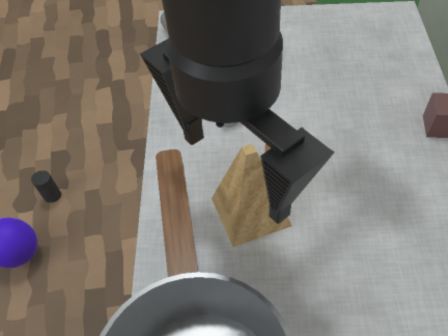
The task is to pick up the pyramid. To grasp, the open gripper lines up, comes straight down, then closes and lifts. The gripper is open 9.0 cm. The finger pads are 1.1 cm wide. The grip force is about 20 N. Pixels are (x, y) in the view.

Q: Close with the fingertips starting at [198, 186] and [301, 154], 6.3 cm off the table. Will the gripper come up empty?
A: No
